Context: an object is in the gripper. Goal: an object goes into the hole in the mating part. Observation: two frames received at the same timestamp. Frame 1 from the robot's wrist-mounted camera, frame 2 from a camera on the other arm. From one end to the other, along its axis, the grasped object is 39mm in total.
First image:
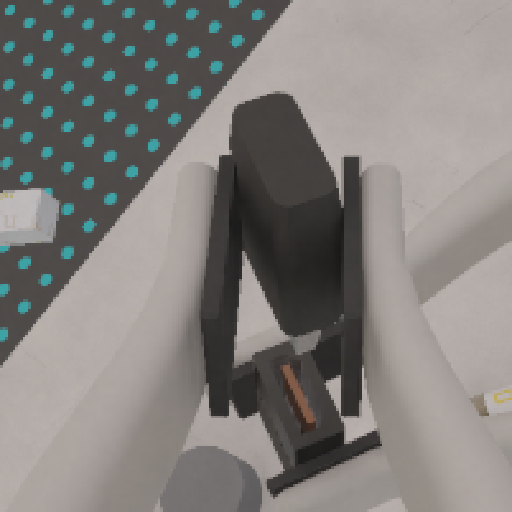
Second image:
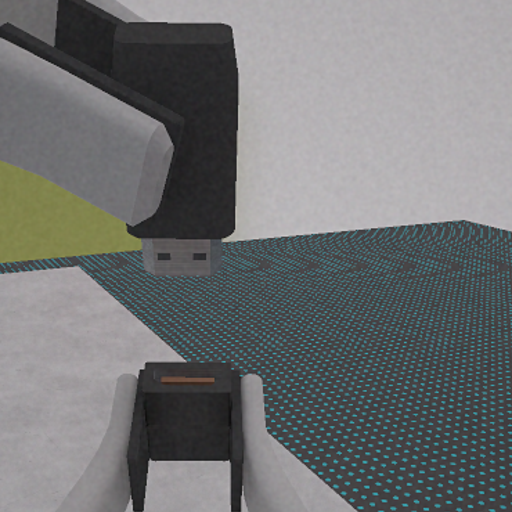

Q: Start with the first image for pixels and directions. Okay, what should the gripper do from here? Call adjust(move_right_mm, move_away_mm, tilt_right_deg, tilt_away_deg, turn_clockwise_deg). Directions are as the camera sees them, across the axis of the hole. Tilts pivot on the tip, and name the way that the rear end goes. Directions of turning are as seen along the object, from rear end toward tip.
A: adjust(0.0, 0.0, 0, 0, 0)
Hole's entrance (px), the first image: [298, 391]
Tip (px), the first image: [293, 310]
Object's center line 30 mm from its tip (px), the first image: [286, 191]
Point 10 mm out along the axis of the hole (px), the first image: [296, 363]
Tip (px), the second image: [183, 269]
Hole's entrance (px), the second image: [187, 376]
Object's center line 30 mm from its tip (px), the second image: [176, 99]
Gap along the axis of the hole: 27 mm
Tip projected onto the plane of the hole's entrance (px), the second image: [187, 376]
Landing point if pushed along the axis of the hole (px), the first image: [298, 391]
